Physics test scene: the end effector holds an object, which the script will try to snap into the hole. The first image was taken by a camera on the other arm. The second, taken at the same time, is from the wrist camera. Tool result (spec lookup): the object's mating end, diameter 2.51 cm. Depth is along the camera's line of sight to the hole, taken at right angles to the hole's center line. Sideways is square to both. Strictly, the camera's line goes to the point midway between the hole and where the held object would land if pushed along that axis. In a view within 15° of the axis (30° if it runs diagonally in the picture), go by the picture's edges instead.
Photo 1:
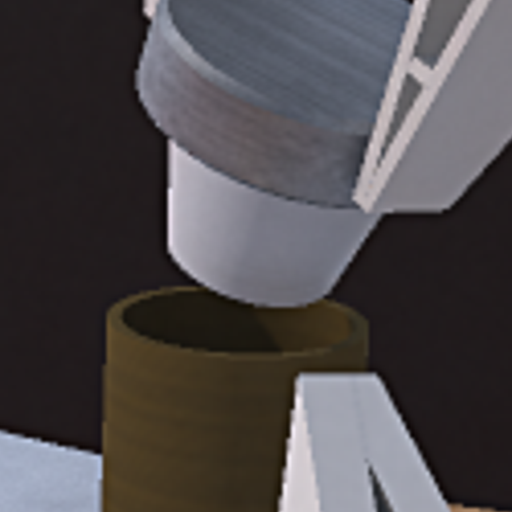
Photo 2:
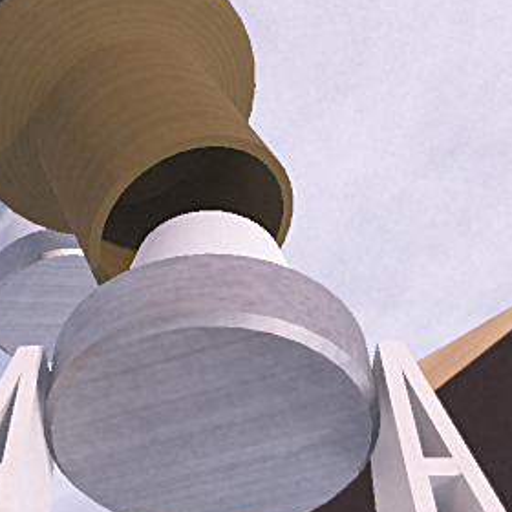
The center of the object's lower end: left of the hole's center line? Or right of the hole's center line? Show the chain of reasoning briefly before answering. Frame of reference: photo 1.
Leading end at [250, 257], hole at [237, 320]
Gap along the axis ≈ 7.4 mm
Pushed straight in, it lands at [247, 321]
Its miss has a component of 10.1 px right
Scale that way ≈ 9.1 px/mm
Offset = 10.1 / 9.1 = 1.1 mm
=> Right
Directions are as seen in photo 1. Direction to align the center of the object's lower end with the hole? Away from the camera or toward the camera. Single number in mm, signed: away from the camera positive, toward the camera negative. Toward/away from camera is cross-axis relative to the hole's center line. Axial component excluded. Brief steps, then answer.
Photo 1: leading end at [250, 257], hole at [237, 320]
Photo 2: leading end at [208, 272], hole at [194, 232]
Let g be the gap along the axis, d the offset away from photo 1's camera, and s the offset to the right in photo 1
s ≈ 1.1 mm
In photo 1 it looks 7.0 mm out along the axis: 0.96 g + 0.28 d = 7.0
In photo 2 it looks 5.1 mm out along the axis: 0.67 g + 0.67 d + 0.33 s = 5.1
Solving: g = 7.4 mm, d = -0.3 mm
=> 0.3
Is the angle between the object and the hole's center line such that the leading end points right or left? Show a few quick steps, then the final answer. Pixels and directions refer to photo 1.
Leading end at [250, 257]
20 mm back along its center line: [301, 102]
If it were straight, that would be at [259, 78]
The difference has a component of 42.3 px right
At about 9.44 px/mm, that's 42.3 / 9.44 = 4.5 mm
Its tail end leans asin(4.5 / 20) = 13° that way, so its leading end points left
=> Left
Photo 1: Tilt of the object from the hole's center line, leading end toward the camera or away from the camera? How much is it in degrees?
Away, 17°
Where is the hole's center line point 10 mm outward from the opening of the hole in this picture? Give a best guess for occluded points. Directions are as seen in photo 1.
[241, 233]
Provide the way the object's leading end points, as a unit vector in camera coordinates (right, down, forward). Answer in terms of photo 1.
[-0.19, 0.81, 0.56]
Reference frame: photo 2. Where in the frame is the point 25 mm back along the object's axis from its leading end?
[211, 421]
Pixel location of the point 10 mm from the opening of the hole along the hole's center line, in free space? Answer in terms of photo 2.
[223, 278]
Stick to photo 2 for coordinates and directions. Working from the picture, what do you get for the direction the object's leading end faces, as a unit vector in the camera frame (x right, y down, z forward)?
[0.01, -0.68, 0.73]
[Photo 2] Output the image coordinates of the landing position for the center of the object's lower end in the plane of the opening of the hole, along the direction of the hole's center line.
[188, 238]
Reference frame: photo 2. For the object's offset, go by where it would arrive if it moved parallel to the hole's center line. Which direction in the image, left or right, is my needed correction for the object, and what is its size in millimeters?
Right, 1.1 mm
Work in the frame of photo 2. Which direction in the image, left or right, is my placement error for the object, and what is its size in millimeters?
Left, 1.1 mm
